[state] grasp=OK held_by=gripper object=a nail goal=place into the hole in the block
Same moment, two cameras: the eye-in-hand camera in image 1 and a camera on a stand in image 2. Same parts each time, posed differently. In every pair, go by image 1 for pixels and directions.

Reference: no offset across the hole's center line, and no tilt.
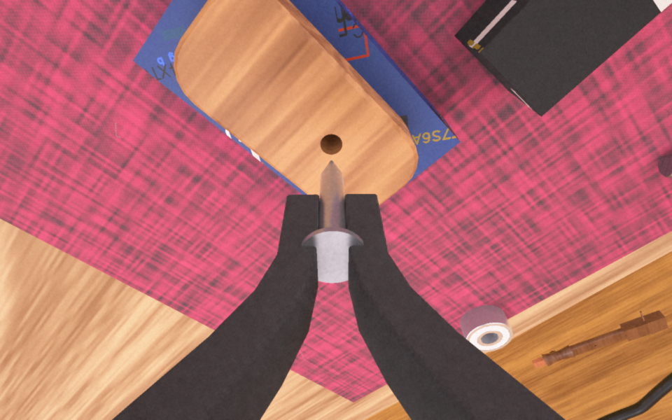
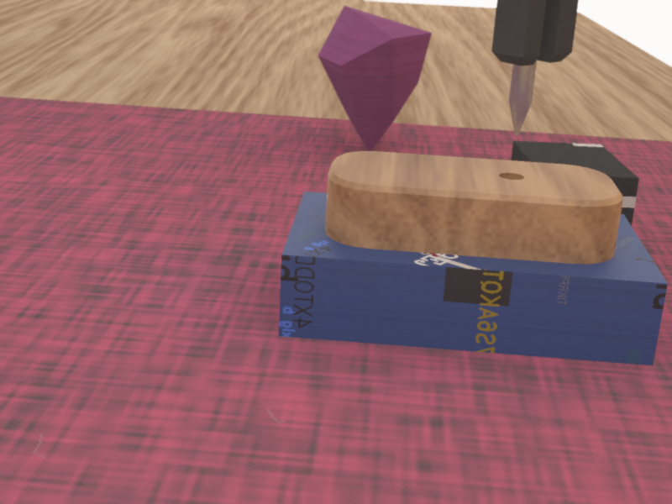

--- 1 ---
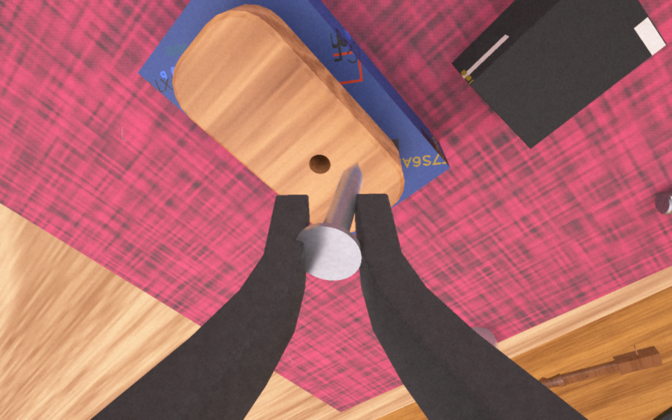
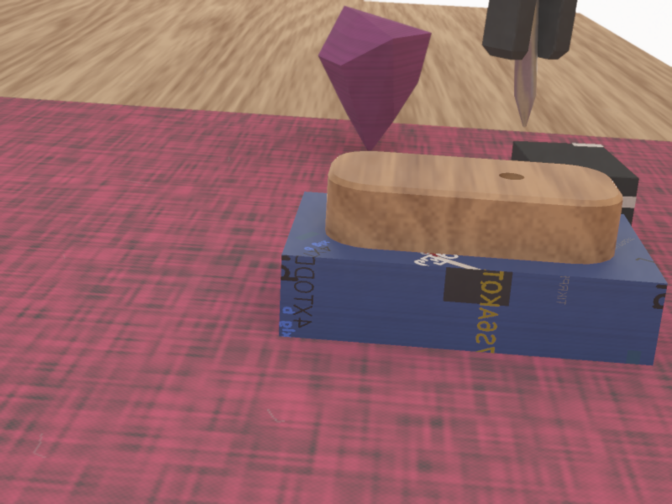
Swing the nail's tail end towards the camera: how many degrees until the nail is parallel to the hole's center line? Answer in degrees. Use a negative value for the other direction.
0

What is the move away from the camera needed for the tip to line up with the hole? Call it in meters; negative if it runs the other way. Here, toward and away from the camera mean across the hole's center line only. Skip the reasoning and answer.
0.006

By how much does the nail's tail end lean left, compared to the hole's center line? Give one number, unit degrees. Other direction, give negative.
8
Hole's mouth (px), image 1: [319, 164]
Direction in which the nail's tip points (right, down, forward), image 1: [0.19, -0.54, 0.82]
